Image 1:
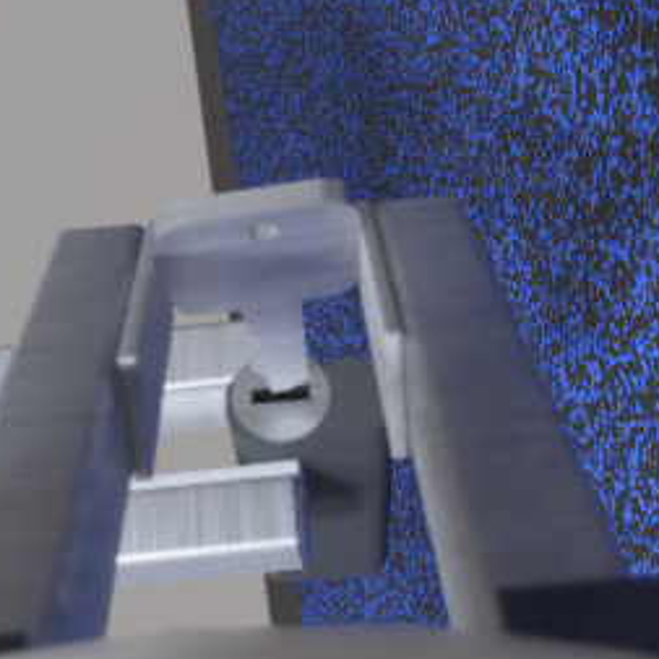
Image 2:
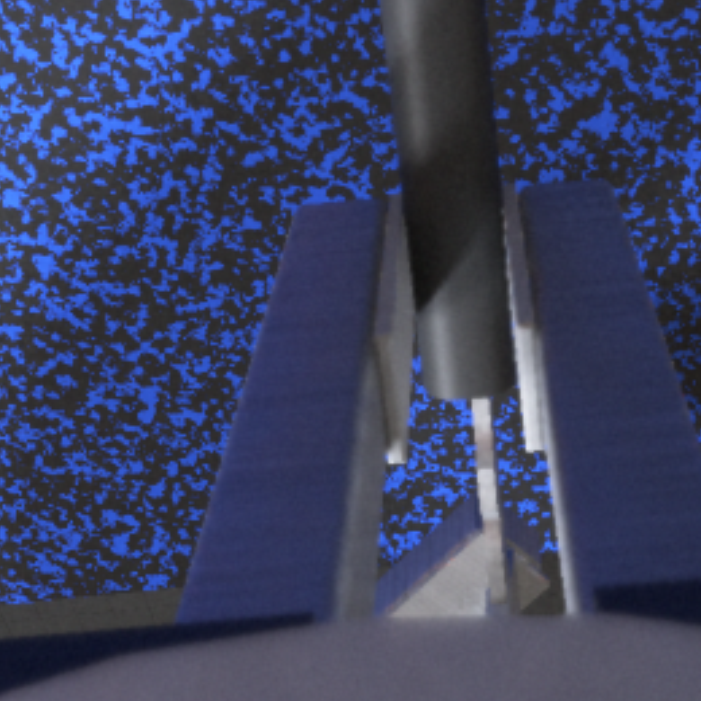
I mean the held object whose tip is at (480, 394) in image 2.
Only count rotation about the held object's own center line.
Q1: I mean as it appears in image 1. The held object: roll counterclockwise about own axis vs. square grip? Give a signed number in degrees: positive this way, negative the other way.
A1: +4
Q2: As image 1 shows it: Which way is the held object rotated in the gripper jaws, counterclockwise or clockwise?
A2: counterclockwise
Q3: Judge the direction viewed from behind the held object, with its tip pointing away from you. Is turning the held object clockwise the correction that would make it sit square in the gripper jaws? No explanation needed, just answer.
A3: yes
